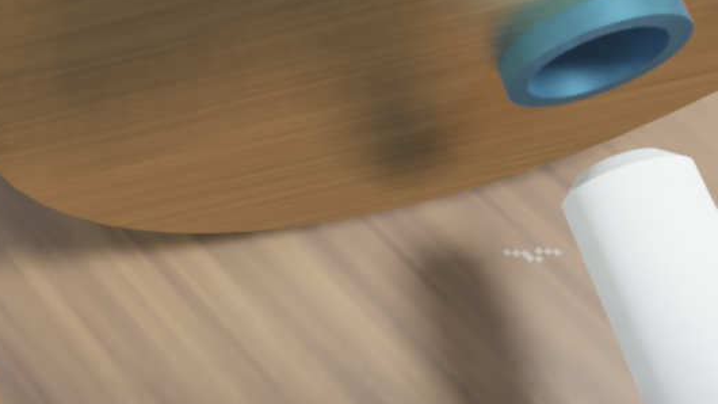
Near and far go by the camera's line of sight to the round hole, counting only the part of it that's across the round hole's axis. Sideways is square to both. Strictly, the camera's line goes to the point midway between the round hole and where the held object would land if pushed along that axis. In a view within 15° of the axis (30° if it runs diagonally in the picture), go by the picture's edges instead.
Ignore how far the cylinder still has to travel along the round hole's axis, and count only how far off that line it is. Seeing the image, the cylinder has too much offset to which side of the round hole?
The left
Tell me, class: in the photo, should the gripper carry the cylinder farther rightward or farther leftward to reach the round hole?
It should carry it farther rightward.
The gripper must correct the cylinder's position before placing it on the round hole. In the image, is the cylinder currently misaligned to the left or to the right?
To the left
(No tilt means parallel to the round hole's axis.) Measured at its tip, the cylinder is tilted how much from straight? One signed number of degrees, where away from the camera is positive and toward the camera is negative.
+2°
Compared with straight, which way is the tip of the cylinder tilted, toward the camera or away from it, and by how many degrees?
Away from the camera, 2°
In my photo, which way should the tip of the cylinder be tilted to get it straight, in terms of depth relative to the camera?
Toward the camera
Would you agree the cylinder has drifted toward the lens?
No
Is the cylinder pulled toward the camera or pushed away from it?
pushed
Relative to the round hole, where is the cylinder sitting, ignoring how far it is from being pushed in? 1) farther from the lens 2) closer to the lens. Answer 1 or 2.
1
